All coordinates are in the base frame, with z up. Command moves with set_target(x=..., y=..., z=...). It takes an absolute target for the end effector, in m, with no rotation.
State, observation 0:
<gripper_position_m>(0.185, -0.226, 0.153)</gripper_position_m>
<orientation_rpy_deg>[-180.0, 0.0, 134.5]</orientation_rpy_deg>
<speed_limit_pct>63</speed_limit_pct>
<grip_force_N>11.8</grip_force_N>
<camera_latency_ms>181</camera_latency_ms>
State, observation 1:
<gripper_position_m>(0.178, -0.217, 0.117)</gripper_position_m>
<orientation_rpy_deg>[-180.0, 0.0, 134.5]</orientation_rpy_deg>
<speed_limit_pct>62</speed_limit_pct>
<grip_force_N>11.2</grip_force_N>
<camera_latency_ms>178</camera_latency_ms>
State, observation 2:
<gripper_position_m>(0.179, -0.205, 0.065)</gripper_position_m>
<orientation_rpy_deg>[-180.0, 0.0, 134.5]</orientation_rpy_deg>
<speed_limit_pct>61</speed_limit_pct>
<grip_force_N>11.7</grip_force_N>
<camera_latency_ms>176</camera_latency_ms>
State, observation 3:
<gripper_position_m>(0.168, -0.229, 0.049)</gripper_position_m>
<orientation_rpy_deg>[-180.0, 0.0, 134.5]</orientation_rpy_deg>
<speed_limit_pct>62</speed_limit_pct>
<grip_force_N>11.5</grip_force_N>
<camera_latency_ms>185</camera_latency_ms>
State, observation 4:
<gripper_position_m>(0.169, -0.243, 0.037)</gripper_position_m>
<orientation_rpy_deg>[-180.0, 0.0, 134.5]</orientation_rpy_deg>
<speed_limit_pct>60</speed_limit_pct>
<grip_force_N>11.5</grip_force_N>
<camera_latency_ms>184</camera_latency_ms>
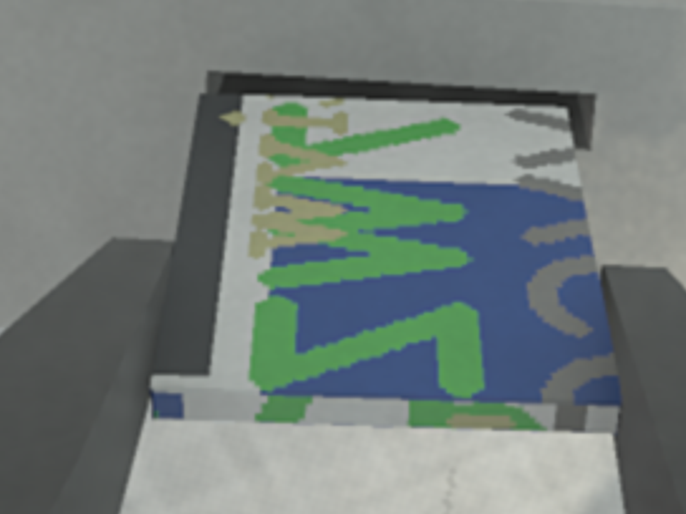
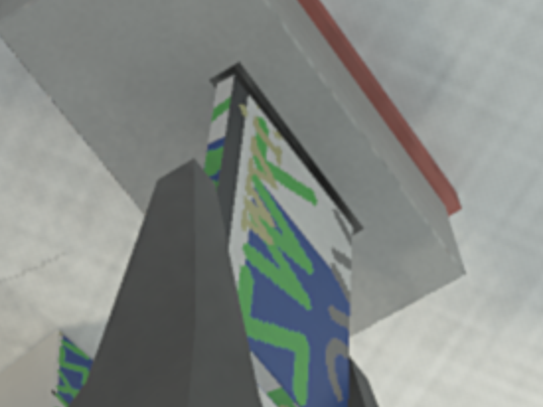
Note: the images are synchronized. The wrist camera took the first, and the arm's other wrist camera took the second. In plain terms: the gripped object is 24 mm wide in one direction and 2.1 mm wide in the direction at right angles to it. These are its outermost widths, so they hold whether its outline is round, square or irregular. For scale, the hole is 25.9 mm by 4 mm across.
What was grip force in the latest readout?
11.5 N

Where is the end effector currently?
(0.169, -0.243, 0.037)

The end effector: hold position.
set_target(x=0.169, y=-0.243, z=0.037)
